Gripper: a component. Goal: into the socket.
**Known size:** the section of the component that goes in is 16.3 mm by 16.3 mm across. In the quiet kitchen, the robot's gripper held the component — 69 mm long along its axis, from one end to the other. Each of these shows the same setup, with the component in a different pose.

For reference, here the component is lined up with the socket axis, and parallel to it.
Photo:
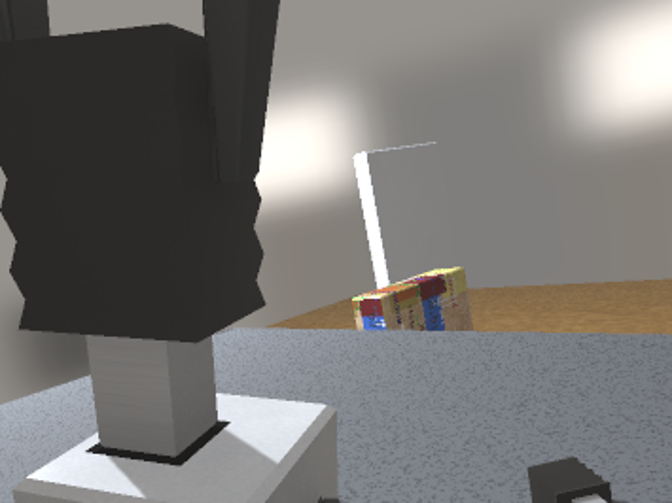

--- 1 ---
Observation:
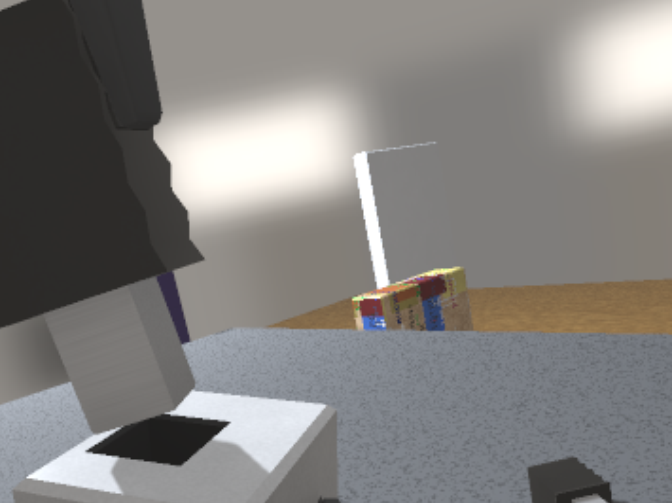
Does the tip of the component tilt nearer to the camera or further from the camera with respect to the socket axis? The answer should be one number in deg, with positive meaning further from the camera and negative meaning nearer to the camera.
-10
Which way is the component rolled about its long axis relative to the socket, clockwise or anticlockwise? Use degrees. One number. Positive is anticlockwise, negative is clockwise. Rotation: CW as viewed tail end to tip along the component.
16
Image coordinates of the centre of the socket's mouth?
(161,436)
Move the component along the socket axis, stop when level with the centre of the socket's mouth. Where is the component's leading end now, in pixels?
(150,435)

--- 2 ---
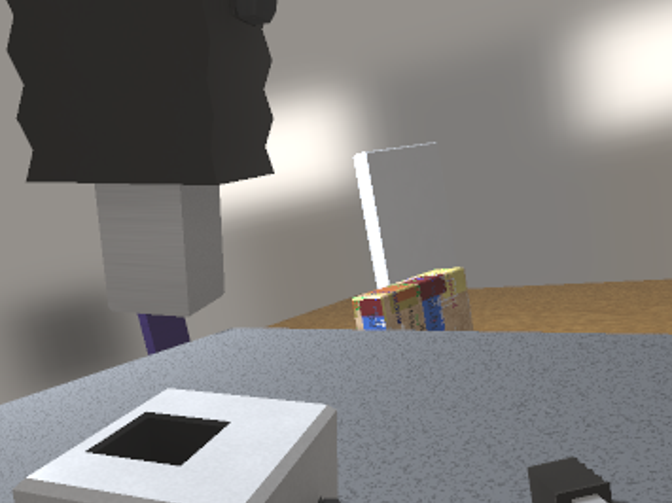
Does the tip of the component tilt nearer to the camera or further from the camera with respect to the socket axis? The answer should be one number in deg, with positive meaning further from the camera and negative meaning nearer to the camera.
3
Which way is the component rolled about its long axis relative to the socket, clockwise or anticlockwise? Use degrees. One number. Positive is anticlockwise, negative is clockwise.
3
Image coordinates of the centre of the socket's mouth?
(161,436)
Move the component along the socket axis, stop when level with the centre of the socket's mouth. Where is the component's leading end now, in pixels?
(179,422)

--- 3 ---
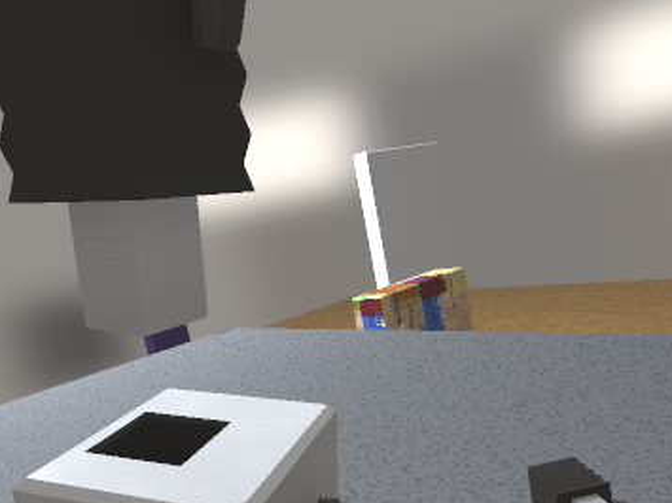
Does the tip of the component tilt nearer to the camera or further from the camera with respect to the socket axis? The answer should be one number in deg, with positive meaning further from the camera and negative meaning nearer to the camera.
-1
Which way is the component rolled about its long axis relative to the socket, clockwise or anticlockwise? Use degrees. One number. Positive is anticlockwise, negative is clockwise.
-14
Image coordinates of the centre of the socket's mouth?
(161,436)
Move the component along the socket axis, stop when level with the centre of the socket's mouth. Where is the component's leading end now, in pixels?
(158,426)

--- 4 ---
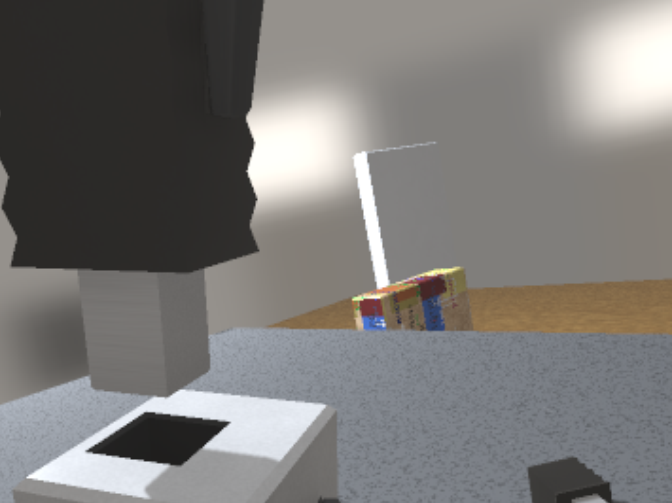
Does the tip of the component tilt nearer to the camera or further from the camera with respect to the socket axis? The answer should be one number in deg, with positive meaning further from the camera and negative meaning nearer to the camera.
-1
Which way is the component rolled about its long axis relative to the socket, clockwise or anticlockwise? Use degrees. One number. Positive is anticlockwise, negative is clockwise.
0
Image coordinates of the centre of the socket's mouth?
(161,436)
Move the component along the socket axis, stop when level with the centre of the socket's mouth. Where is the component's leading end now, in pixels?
(158,431)
